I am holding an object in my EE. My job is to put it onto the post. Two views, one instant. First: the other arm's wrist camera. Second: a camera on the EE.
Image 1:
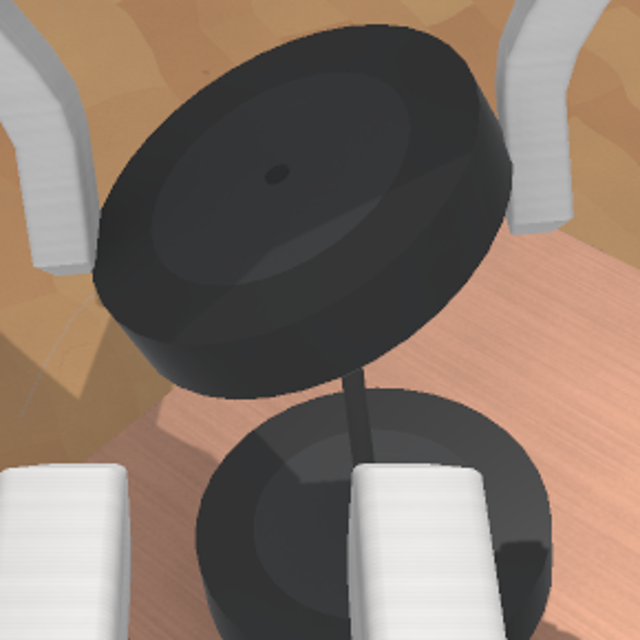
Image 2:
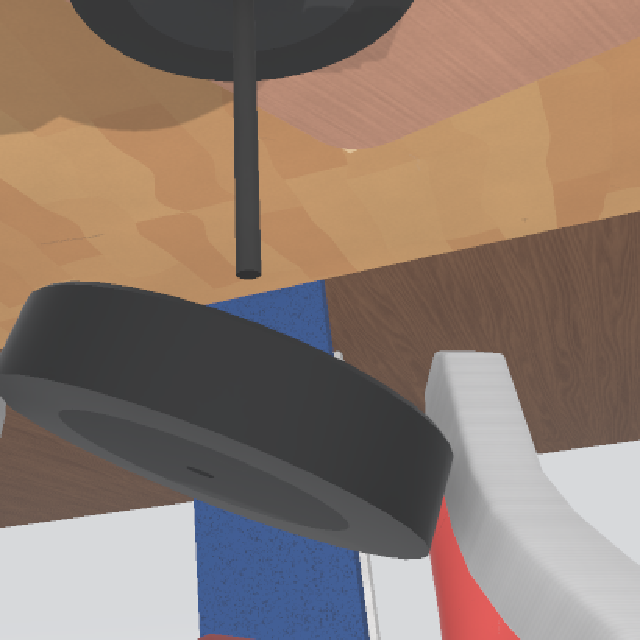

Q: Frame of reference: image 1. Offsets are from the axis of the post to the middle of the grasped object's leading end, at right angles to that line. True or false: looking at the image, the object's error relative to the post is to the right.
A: False

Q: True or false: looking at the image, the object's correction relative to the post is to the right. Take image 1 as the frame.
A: True

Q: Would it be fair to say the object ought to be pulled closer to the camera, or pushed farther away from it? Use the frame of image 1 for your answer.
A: pushed

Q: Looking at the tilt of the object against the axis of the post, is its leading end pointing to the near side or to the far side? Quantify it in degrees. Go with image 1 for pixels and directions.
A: Near side, 1°

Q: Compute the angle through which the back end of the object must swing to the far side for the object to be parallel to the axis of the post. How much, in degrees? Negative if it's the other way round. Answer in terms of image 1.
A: -1

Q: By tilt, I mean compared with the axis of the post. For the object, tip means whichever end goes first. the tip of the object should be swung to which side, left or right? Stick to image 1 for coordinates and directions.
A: left

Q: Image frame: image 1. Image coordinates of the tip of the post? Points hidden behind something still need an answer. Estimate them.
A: [342, 299]

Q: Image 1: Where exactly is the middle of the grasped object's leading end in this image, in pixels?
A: [317, 233]

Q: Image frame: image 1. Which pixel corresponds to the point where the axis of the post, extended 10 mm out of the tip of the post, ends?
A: [336, 245]

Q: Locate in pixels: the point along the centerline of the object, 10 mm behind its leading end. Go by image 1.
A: [282, 182]

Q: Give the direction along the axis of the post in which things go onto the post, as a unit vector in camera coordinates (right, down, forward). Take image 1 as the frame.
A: [0.13, 0.75, 0.65]

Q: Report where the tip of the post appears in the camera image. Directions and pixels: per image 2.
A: [248, 274]

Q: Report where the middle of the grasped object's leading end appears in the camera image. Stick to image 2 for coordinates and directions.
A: [232, 384]

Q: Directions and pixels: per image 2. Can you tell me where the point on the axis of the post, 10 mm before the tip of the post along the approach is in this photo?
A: [250, 349]

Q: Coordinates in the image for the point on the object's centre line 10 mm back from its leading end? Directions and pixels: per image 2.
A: [204, 460]

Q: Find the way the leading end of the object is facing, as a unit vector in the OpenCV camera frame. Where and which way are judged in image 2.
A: [0.35, -0.85, 0.40]

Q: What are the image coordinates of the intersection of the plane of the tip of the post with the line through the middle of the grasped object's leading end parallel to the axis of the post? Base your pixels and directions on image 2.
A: [231, 279]

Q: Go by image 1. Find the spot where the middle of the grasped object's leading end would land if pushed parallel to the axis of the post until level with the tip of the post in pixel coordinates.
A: [327, 309]

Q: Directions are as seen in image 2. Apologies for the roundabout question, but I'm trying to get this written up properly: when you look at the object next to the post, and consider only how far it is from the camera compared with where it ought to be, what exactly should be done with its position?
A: Move it closer to the camera

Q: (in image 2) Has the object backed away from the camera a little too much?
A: Yes

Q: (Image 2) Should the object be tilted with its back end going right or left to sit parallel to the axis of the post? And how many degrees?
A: Right, 20°

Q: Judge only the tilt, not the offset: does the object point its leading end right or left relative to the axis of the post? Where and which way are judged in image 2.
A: Right
